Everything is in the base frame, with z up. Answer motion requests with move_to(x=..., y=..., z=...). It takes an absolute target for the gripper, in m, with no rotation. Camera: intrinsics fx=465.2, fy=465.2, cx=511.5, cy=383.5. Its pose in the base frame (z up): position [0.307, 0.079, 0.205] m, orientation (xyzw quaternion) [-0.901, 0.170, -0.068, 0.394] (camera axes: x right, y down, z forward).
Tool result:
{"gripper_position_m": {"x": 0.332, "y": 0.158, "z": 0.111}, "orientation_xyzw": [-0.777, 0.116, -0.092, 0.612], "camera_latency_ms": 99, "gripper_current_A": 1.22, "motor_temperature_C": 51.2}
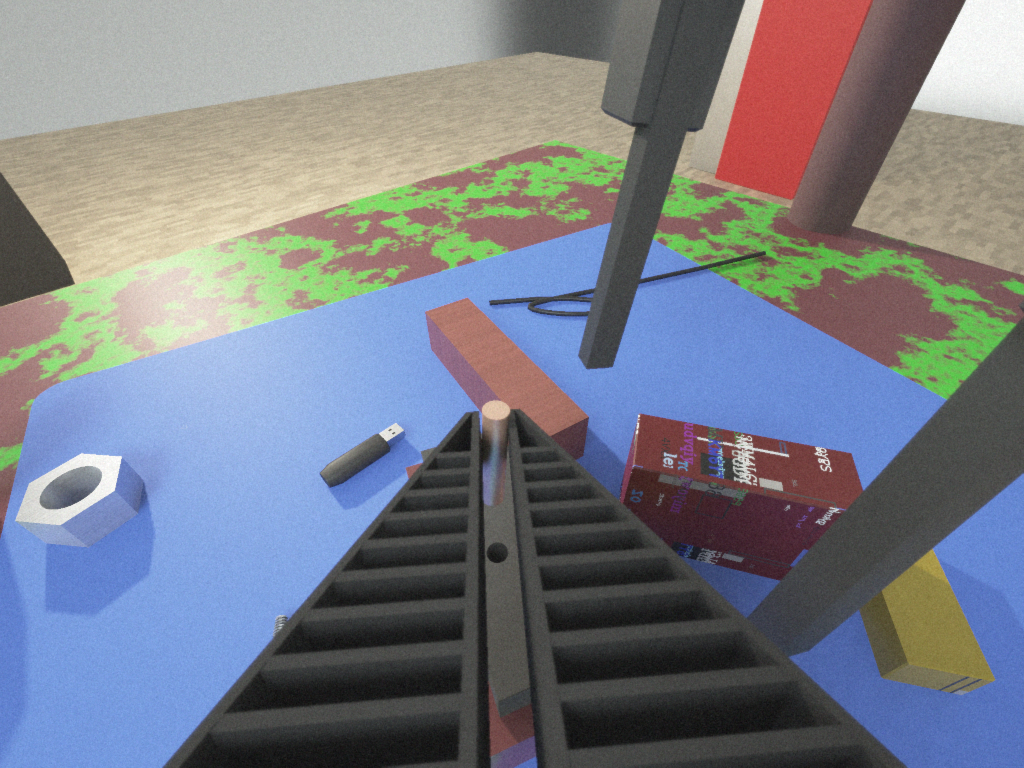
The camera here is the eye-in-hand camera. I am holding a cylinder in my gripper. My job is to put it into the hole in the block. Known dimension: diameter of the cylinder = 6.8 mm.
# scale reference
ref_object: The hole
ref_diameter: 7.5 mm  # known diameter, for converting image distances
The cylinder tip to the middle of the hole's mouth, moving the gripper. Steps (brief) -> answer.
Now at {"x": 0.332, "y": 0.158, "z": 0.111}
Move by {"x": 0.000, "y": 0.000, "z": -0.034}
x: 0.332 + 0.000 = 0.332
y: 0.158 + 0.000 = 0.158
z: 0.111 - 0.034 = 0.077
Answer: move_to(x=0.332, y=0.158, z=0.077)
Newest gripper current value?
1.22 A
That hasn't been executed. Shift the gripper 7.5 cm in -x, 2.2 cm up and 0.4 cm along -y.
move_to(x=0.257, y=0.154, z=0.133)
